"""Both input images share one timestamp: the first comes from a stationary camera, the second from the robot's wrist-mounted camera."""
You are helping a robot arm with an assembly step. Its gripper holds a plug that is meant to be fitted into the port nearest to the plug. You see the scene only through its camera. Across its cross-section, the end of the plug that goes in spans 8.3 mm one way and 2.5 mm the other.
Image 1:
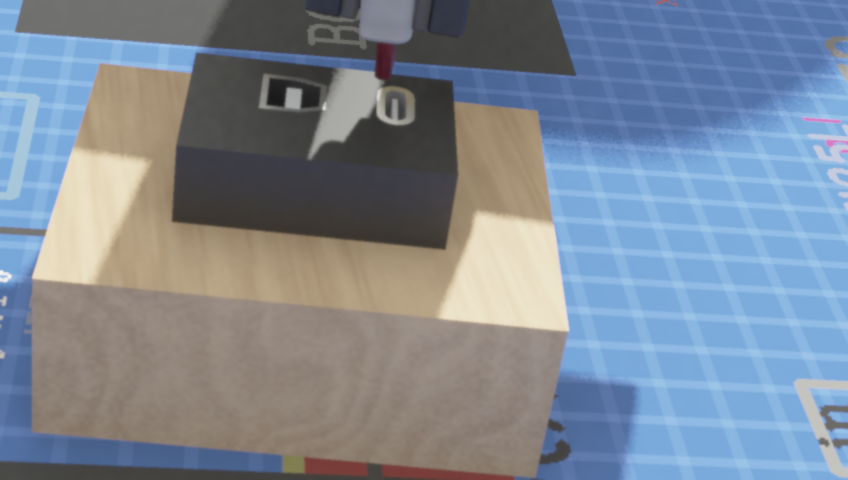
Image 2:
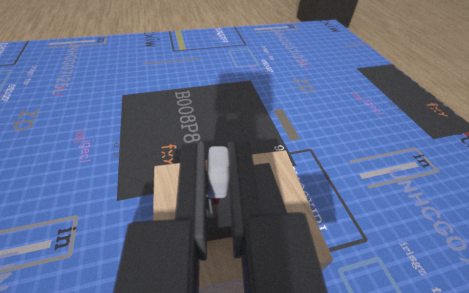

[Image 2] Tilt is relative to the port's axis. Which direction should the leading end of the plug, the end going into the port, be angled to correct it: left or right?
right

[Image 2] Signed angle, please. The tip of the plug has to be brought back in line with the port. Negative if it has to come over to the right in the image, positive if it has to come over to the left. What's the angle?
-3°

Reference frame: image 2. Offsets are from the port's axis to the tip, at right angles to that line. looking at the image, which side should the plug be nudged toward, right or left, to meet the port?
left

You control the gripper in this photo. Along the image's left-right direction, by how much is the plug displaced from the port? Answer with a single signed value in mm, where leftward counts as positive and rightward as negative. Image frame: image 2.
-2 mm

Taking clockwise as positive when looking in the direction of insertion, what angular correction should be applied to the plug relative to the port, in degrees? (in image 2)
-6°
